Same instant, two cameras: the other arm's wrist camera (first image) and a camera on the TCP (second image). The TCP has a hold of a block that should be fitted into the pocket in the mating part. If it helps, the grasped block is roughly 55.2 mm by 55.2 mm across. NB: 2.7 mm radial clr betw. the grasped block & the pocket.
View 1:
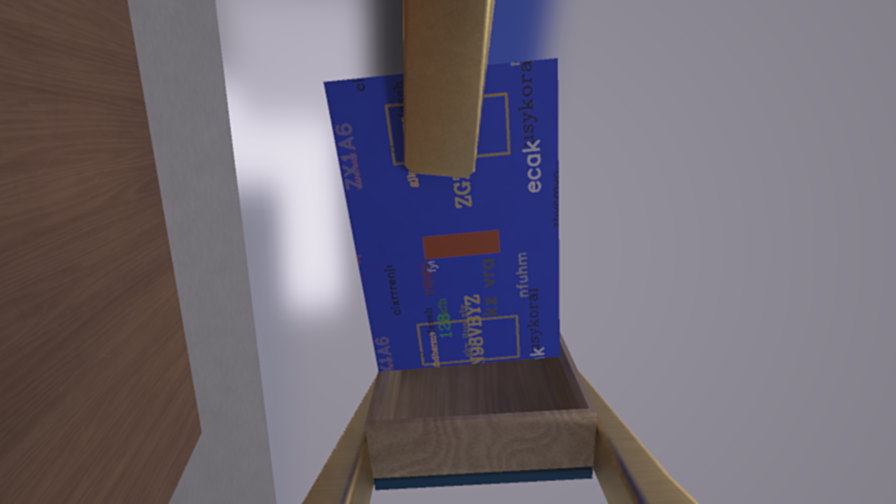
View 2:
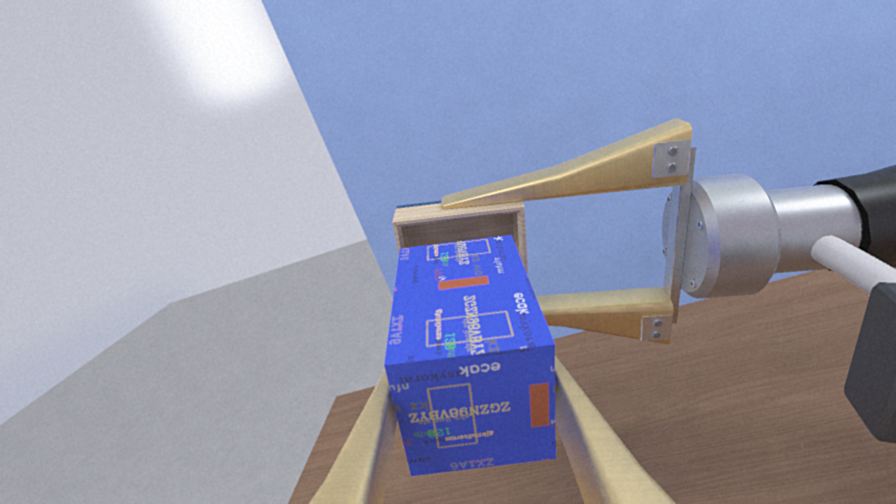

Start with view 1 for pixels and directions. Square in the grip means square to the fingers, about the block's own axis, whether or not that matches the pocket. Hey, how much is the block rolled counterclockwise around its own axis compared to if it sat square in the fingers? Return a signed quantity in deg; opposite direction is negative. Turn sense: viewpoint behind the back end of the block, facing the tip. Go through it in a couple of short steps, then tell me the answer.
Across its tip, its midline runs from (389, 324) to (541, 310)
Square in the fingers, that would run from (390, 321) to (542, 313)
So it's rolled about 4° counterclockwise
Answer: 4

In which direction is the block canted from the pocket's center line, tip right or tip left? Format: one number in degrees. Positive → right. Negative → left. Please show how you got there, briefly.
Tip at (465, 317)
30 mm back along its center line: (457, 240)
If it were straight, that would be at (461, 239)
The difference has a component of 3.1 px left
At about 2.96 px/mm, that's 3.1 / 2.96 = 1.0 mm
Its back end leans asin(1.0 / 30) = 2° that way, so its tip points right
Answer: 2

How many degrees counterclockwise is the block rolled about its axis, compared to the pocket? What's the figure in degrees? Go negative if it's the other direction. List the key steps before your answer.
Across its tip, its midline runs from (389, 324) to (541, 310)
Matched to the pocket, that would run from (389, 324) to (541, 310)
So it's rolled about 0°
Answer: 0

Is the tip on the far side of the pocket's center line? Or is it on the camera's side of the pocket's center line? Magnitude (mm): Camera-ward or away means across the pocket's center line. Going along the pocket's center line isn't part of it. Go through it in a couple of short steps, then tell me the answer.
View 1: tip at (465, 317), pocket at (474, 352)
View 2: tip at (461, 289), pocket at (465, 272)
Let g be the gap along the axis, d the offset away from view 1's camera, and s the offset to the right in view 1
s ≈ -2.5 mm
In view 1 it looks 12.2 mm out along the axis: 0.83 g + 0.56 d + 0.01 s = 12.2
In view 2 it looks -2.9 mm across the axis (right is positive): -1.0 d + 0.01 s = -2.9
Solving: g = 12.8 mm, d = 2.9 mm
Answer: Far side, 2.9 mm

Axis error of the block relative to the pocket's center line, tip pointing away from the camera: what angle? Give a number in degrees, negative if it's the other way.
1
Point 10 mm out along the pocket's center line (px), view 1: (472, 328)
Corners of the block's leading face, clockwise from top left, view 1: (398, 290), (528, 278), (559, 356), (378, 372)
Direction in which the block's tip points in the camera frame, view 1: [0.09, 0.93, 0.36]
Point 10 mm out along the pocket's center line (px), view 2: (466, 281)
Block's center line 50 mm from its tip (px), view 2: (469, 353)
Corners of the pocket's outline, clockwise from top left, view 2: (400, 228), (517, 214), (523, 313), (418, 325)
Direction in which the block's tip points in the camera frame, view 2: [-0.05, -0.45, 0.89]
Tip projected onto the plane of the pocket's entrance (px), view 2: (460, 277)
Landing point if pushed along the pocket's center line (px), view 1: (467, 347)

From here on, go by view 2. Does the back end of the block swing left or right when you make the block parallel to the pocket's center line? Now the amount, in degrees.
Left, 1°

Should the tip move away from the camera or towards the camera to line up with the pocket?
Towards

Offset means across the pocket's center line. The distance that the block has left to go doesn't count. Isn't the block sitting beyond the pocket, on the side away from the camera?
Yes
